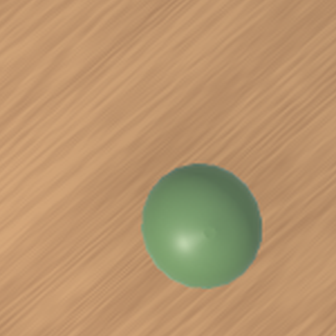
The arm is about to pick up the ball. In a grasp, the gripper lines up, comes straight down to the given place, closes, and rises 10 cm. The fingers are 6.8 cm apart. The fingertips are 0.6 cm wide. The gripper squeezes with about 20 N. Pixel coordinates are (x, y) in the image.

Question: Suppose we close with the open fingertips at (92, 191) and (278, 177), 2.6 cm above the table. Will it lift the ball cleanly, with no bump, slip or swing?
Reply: No
